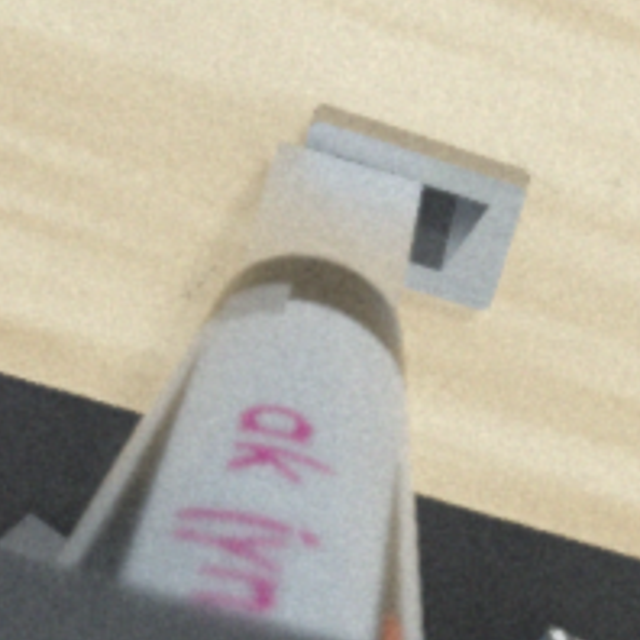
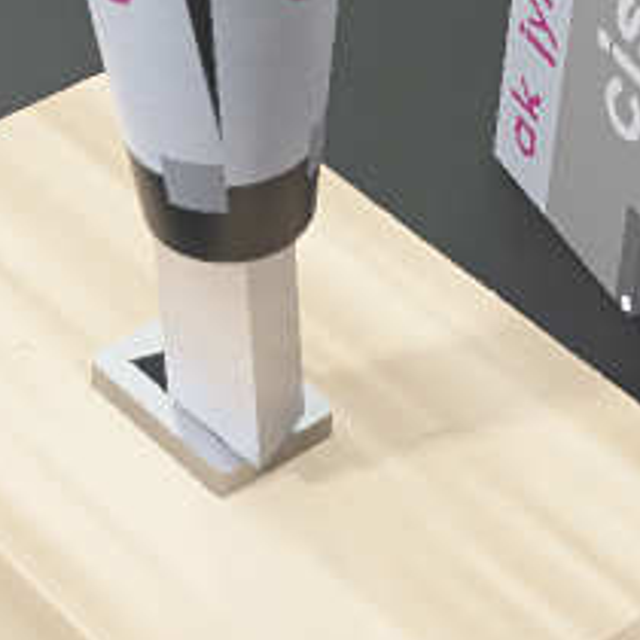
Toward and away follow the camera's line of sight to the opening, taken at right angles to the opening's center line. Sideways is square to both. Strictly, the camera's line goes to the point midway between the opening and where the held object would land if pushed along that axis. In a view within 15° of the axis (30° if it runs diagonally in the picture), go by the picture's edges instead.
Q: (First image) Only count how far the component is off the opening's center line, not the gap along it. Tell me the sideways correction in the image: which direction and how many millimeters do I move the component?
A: Right, 4 mm
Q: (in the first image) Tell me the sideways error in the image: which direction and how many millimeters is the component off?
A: Left, 4 mm
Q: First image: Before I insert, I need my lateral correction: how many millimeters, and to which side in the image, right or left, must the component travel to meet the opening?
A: 4 mm, right
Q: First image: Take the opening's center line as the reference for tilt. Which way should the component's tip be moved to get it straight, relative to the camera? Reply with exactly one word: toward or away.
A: toward
